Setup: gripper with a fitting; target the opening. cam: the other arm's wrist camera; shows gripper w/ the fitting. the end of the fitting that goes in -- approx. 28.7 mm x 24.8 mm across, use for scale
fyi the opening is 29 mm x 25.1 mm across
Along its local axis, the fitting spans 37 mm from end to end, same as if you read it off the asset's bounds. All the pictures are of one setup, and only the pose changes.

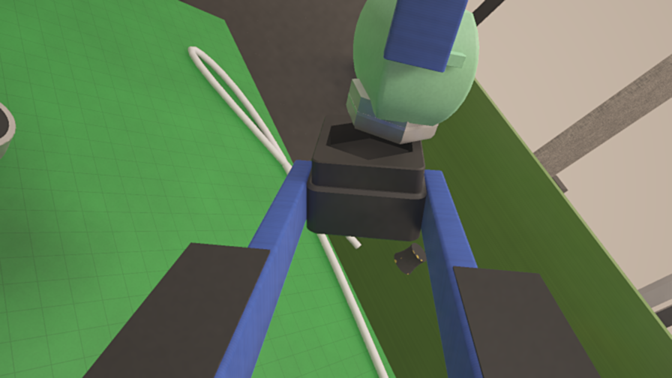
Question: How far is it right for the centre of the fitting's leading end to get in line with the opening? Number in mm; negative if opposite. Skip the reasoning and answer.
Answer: -5.0
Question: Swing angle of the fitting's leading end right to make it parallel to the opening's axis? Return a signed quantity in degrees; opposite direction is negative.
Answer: 10
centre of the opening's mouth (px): (370,138)
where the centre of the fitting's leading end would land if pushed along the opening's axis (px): (387,133)

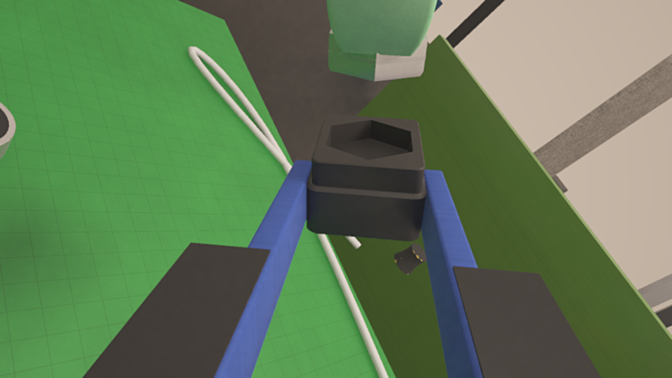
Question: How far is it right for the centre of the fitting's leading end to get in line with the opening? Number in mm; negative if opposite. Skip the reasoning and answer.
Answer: 0.0
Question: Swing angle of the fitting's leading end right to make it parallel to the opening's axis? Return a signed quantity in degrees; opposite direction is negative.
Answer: 0
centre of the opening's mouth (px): (370,138)
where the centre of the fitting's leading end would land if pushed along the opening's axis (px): (370,138)

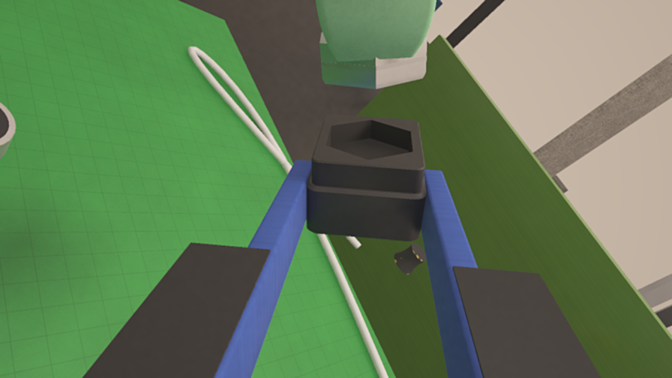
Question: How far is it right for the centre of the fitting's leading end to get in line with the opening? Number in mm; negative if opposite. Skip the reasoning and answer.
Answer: 0.8
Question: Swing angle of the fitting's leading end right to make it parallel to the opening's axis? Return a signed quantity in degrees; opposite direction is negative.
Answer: -5
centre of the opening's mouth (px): (370,138)
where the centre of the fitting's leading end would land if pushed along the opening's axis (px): (365,153)

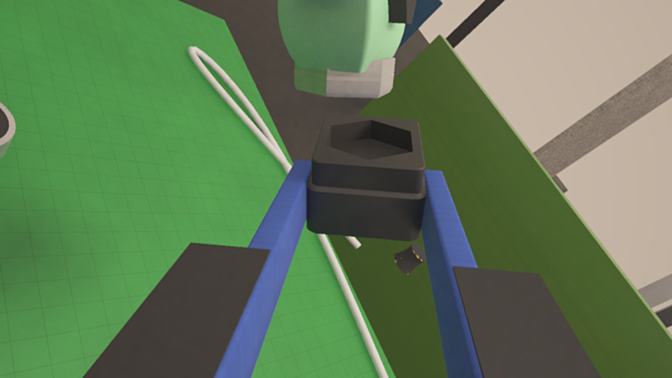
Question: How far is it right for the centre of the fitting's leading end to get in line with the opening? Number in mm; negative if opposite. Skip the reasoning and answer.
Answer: 8.5
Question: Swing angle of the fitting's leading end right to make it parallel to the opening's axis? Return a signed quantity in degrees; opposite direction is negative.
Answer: 1
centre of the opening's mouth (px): (370,138)
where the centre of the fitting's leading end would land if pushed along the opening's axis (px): (342,135)

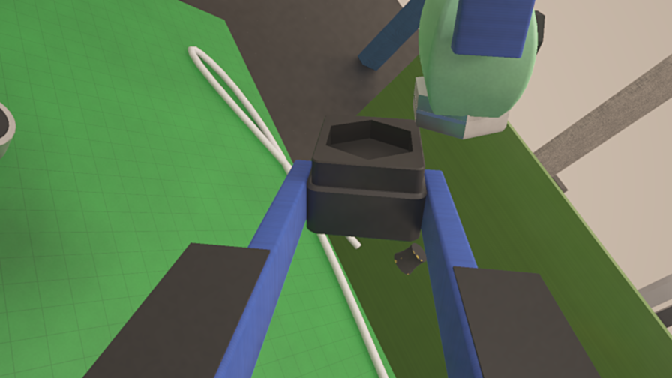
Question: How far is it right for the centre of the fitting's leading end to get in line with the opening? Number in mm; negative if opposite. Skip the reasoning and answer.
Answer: -24.4
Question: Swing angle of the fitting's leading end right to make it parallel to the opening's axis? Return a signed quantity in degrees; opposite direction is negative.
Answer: -1
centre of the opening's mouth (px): (370,138)
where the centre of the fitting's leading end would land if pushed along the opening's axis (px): (452,141)

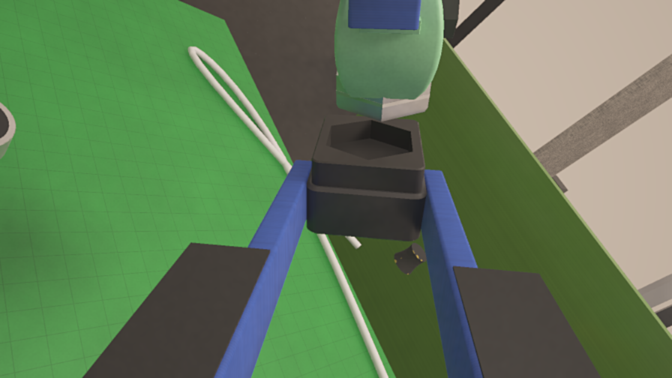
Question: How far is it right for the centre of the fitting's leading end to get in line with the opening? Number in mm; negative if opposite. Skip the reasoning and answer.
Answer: -2.3
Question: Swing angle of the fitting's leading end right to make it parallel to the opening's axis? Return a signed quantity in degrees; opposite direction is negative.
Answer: -1
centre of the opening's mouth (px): (370,138)
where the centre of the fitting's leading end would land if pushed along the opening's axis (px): (377,138)

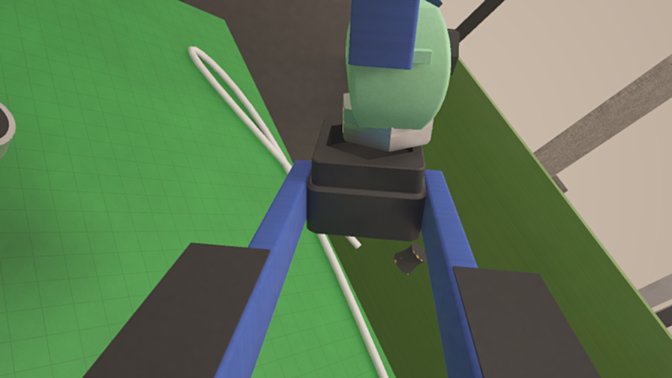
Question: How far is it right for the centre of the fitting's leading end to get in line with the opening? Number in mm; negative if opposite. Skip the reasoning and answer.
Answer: -4.0
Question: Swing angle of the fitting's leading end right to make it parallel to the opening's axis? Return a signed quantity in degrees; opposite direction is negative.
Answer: 0
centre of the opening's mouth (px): (370,138)
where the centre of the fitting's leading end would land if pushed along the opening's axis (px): (383,139)

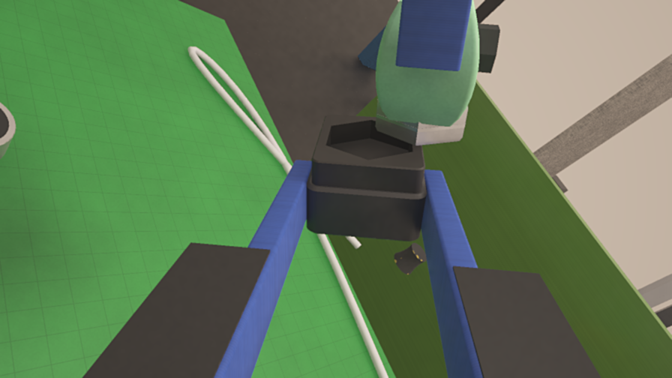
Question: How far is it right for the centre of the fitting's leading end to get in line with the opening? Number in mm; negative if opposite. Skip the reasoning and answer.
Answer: -14.3
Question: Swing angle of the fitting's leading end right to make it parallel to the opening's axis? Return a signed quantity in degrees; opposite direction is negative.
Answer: 0
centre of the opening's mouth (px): (370,138)
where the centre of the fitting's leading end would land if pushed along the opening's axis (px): (417,137)
